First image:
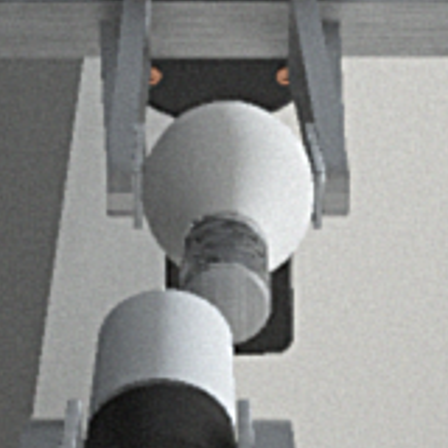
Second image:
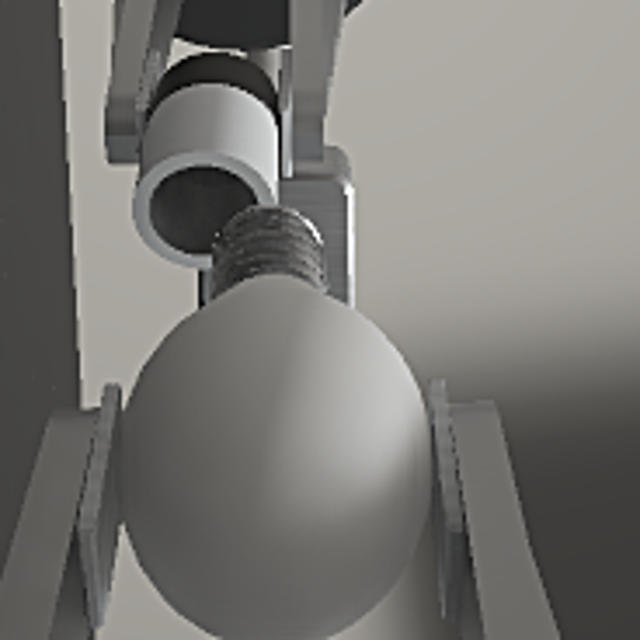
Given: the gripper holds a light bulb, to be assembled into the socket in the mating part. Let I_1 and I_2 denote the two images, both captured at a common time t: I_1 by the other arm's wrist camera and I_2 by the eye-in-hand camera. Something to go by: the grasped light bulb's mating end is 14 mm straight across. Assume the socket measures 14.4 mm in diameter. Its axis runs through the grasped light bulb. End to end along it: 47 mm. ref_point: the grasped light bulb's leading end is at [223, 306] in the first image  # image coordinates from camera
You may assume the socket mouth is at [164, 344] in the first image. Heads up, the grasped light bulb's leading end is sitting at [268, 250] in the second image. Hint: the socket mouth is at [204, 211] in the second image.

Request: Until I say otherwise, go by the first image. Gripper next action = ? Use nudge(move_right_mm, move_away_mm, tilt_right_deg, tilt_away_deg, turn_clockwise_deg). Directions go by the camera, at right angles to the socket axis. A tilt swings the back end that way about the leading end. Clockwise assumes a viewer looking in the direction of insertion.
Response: nudge(-8.4, 0.3, -3, -5, 0)
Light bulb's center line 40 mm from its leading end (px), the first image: [228, 166]
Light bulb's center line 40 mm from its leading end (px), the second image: [277, 526]
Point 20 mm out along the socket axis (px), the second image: [190, 330]
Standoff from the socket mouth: 7 mm
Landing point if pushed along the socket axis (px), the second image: [269, 212]
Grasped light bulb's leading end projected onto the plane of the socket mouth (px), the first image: [224, 342]
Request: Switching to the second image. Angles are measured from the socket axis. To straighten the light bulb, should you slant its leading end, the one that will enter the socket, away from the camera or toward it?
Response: toward
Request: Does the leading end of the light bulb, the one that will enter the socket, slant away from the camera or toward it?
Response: away
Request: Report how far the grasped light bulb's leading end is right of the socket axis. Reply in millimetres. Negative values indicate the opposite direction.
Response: +8
